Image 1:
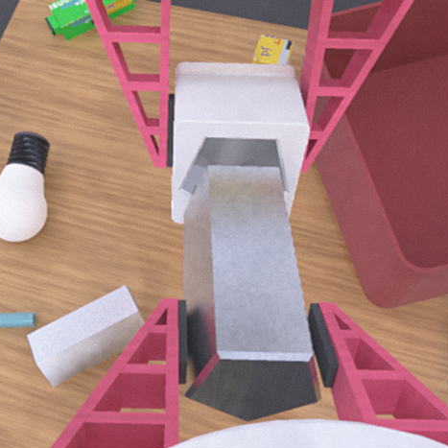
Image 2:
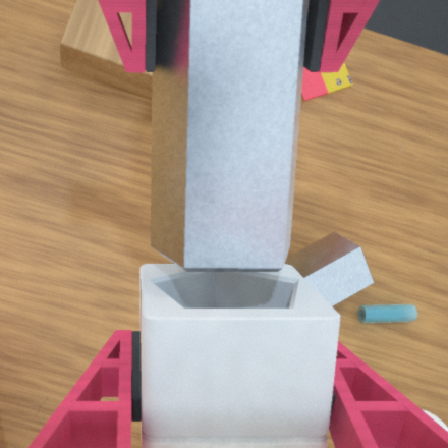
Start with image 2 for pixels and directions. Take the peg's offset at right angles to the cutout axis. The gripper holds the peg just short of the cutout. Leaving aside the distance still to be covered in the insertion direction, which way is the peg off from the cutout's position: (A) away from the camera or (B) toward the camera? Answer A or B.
A
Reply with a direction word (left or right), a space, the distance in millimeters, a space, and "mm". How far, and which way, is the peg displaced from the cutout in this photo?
left 1.3 mm
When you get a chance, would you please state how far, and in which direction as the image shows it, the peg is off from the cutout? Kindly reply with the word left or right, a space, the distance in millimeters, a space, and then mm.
left 1.3 mm
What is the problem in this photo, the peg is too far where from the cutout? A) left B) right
A
